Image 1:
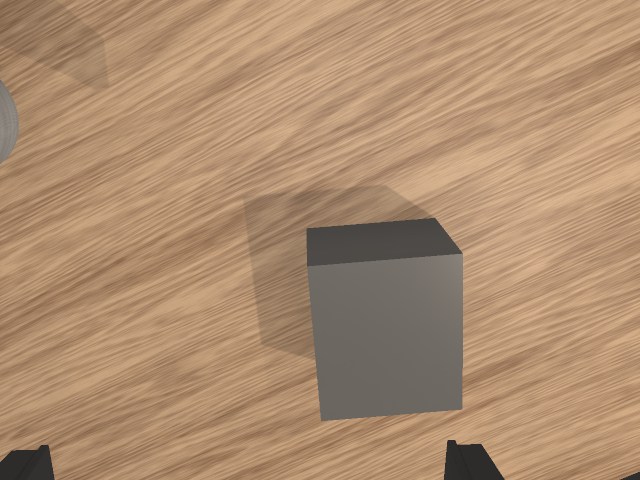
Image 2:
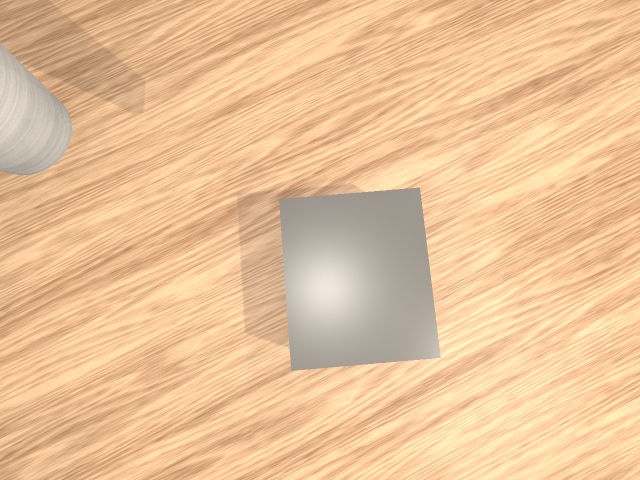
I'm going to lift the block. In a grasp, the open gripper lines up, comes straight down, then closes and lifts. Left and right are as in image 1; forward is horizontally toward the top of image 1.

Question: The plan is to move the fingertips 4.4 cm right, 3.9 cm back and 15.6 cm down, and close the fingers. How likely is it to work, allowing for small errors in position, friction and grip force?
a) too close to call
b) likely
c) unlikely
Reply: b

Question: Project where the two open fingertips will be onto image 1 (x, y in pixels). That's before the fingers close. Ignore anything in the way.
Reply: [299, 306] and [453, 305]

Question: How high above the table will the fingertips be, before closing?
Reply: 1.7 cm
